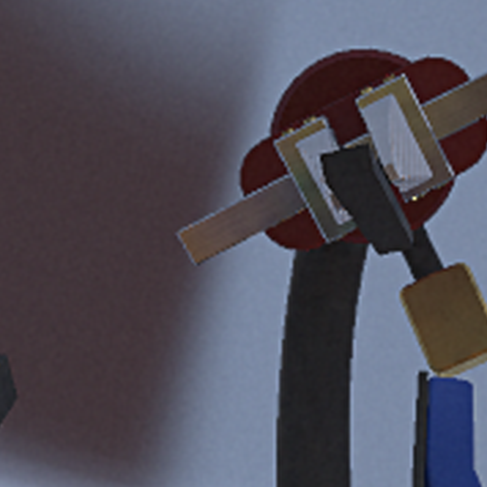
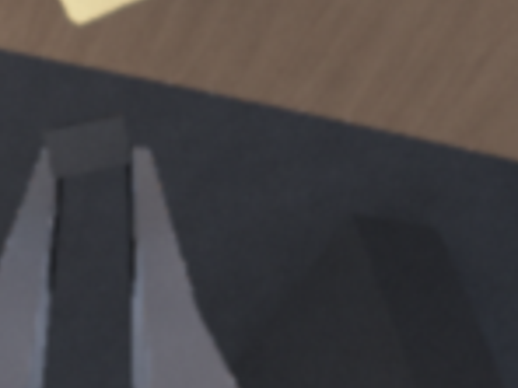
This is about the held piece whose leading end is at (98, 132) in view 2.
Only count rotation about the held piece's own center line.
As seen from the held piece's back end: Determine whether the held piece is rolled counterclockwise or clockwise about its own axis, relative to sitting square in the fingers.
Counterclockwise
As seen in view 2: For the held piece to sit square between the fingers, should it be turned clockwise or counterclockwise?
Clockwise
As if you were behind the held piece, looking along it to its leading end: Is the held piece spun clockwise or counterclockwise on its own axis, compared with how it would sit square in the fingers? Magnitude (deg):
Counterclockwise, 14.1°
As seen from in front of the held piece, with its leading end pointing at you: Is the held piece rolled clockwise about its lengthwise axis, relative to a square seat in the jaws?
Yes
